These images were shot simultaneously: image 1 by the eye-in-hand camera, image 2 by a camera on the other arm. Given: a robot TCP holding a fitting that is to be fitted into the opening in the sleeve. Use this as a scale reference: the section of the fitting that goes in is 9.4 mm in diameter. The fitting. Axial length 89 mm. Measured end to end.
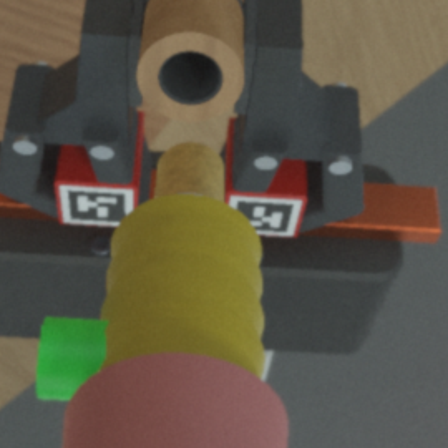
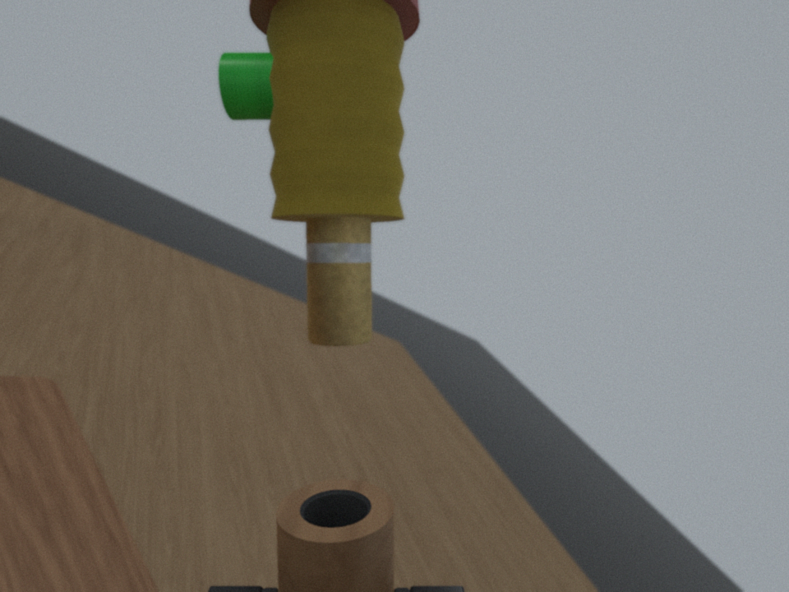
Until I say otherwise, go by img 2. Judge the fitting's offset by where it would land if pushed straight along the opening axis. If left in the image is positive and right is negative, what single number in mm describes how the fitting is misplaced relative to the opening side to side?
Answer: -1.0 mm
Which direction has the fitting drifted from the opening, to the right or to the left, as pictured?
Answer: It has drifted to the right.
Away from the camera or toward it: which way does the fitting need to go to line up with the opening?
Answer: toward
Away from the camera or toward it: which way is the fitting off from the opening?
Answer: away
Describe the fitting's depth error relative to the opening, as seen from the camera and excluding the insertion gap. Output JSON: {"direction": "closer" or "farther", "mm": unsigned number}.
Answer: {"direction": "farther", "mm": 1.4}
